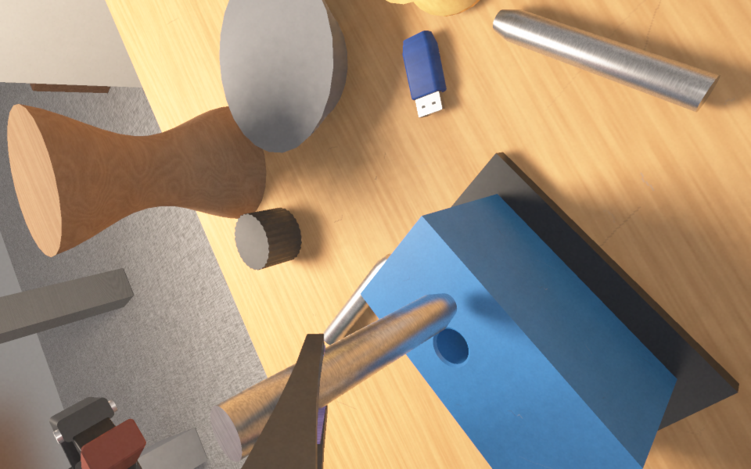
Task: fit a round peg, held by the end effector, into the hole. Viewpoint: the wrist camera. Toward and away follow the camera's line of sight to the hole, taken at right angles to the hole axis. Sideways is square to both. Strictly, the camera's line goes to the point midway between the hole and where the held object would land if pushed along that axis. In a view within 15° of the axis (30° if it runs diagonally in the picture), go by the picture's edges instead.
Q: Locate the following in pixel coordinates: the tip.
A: (446, 305)
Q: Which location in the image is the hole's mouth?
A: (450, 347)
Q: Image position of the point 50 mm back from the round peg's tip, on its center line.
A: (339, 367)
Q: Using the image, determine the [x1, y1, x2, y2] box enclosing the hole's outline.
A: [435, 329, 467, 365]
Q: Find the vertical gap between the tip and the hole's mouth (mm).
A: 6.3 mm
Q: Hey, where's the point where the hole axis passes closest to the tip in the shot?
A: (441, 354)
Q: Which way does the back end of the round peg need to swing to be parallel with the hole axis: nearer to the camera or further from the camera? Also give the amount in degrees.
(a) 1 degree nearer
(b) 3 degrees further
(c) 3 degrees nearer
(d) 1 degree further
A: c
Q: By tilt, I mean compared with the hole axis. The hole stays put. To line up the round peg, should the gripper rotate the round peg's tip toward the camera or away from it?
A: Rotate the tip 3° away from the camera.
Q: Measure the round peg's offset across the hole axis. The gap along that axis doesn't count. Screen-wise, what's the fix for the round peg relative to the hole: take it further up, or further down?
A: Take it further down on the screen.
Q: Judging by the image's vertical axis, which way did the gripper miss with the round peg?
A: Up
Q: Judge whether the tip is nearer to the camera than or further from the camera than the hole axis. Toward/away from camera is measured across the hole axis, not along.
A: nearer
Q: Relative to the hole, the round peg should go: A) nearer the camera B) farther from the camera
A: B
